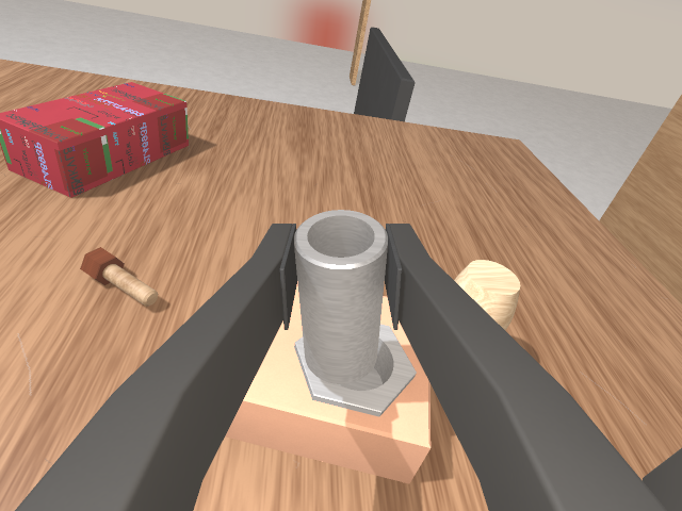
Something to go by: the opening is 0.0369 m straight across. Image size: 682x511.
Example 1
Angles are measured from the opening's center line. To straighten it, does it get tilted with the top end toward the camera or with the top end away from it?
Top away

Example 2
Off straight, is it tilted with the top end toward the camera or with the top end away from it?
Top toward

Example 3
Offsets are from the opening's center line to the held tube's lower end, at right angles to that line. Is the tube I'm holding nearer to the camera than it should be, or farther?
It's nearer than it should be.

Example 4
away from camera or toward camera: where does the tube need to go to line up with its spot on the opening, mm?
away from camera, 11.1 mm

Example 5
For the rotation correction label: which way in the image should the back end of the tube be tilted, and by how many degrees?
Right, 9°

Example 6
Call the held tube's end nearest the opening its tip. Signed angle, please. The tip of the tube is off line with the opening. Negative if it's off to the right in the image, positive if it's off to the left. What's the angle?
-9°

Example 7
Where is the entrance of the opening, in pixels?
(355, 356)

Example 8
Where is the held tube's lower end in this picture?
(341, 352)

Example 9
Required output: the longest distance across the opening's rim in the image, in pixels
78

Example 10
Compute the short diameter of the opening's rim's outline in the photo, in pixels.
61

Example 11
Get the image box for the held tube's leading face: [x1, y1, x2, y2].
[304, 324, 377, 384]

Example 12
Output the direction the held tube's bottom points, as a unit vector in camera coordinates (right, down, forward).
[0.00, 0.76, 0.66]

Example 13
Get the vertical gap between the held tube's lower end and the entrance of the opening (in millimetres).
13.1

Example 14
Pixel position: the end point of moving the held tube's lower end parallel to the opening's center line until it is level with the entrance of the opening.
(336, 370)

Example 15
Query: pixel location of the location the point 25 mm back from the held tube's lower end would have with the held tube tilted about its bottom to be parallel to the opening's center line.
(351, 311)

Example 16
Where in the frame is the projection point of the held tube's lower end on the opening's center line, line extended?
(361, 338)
